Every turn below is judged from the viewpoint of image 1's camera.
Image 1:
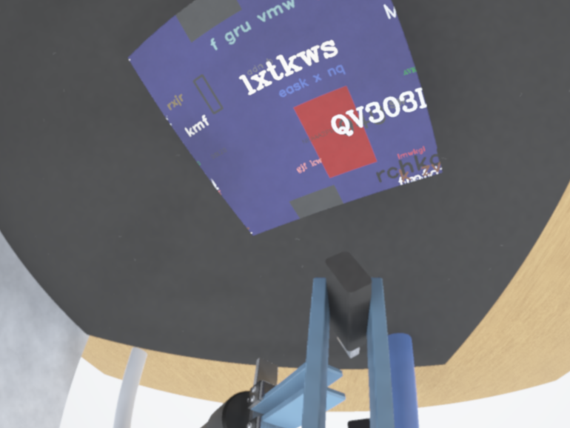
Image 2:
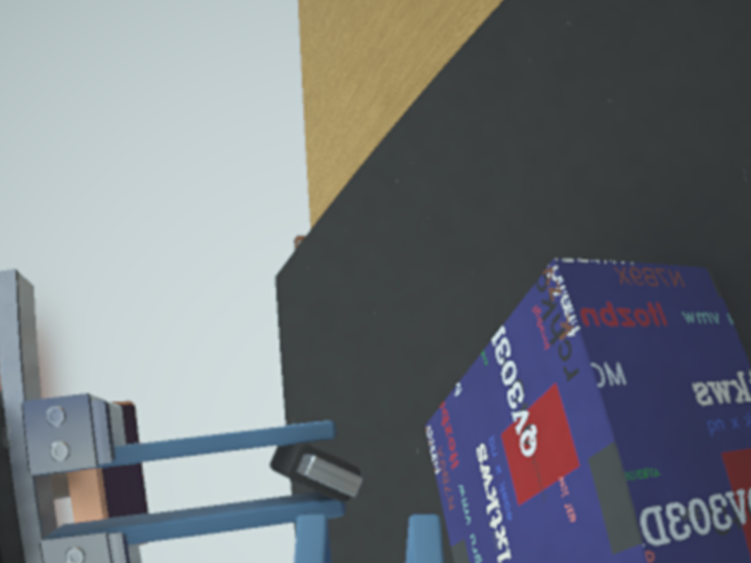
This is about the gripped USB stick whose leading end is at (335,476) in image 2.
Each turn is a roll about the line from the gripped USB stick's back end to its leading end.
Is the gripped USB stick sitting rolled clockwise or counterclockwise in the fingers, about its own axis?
Counterclockwise
